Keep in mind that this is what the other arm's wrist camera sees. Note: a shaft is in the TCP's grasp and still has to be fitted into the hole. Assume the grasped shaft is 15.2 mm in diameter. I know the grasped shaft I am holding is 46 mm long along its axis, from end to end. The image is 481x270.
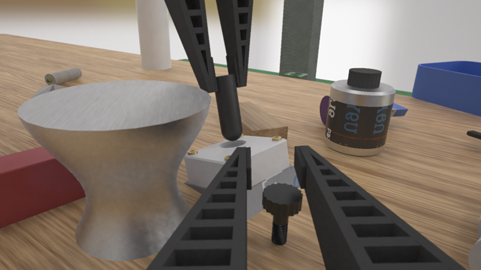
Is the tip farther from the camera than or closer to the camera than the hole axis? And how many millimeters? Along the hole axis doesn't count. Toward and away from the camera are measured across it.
Hard to tell from this view: probably between 5.0 mm closer and 8.0 mm farther. A closer look or another angle would help.

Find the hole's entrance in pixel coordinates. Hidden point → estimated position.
(232, 143)

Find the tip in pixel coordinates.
(233, 140)

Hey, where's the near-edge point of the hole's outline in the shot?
(233, 146)

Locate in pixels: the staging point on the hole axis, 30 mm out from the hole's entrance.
(226, 100)

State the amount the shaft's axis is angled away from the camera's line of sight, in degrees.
76.8°

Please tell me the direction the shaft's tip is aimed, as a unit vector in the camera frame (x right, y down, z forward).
[0.14, 0.97, 0.21]

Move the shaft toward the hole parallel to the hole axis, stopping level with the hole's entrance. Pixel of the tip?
(233, 142)

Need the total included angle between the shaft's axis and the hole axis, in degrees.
0.0°
